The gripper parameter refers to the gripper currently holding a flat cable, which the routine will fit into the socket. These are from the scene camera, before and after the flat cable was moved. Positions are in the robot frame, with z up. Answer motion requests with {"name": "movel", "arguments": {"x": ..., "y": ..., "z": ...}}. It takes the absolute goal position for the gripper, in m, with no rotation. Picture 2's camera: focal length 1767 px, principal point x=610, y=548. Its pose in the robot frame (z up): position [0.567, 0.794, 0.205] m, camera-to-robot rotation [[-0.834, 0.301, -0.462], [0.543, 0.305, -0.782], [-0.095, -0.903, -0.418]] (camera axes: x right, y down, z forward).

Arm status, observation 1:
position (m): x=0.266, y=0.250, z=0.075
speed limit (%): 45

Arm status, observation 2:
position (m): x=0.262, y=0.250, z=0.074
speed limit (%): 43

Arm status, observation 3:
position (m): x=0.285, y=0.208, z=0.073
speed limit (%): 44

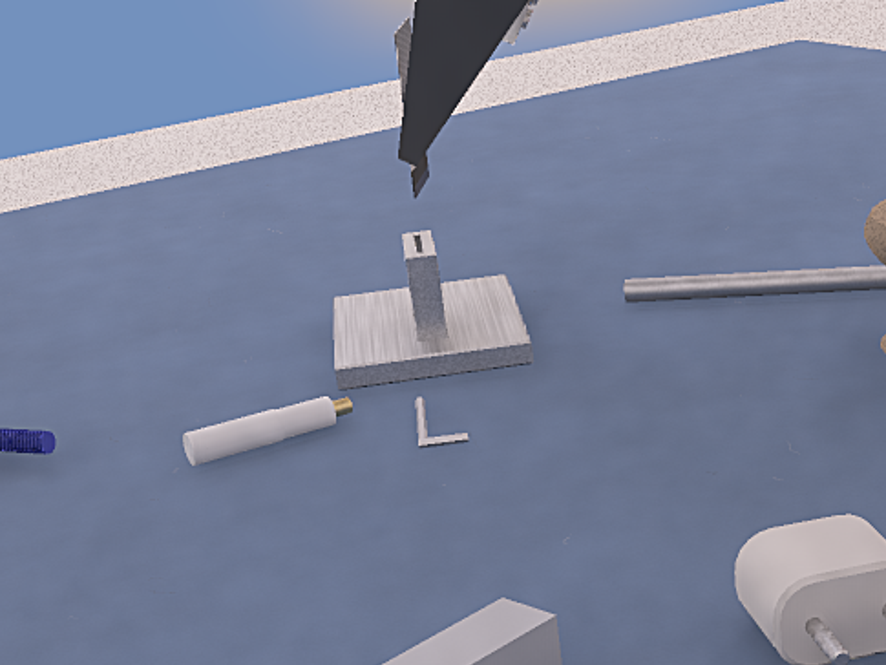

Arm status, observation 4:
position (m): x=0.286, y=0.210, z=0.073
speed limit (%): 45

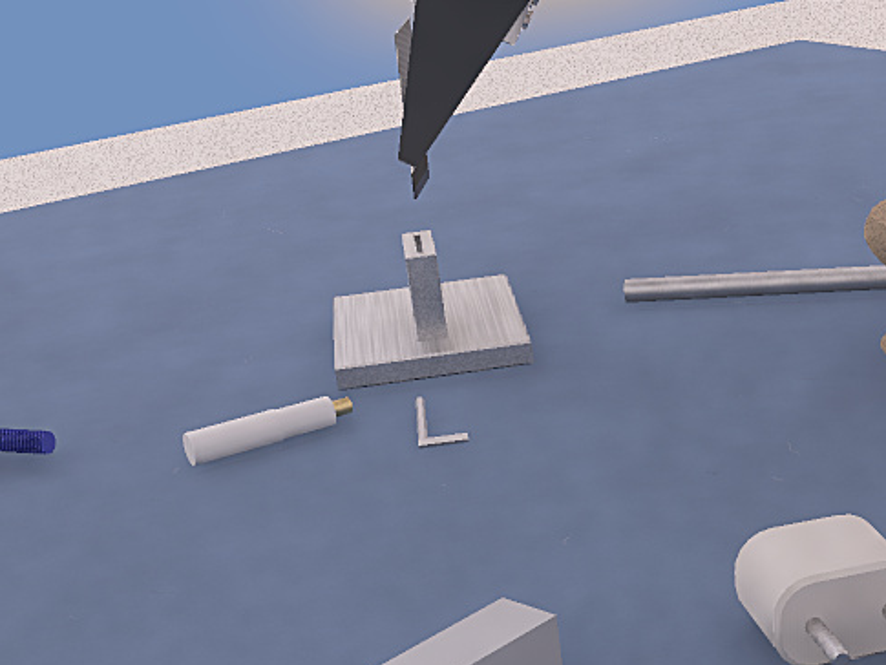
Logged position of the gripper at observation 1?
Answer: x=0.266, y=0.250, z=0.075

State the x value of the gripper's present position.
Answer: 0.286

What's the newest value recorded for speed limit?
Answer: 45%

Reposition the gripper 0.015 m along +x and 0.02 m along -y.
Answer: {"name": "movel", "arguments": {"x": 0.301, "y": 0.190, "z": 0.073}}
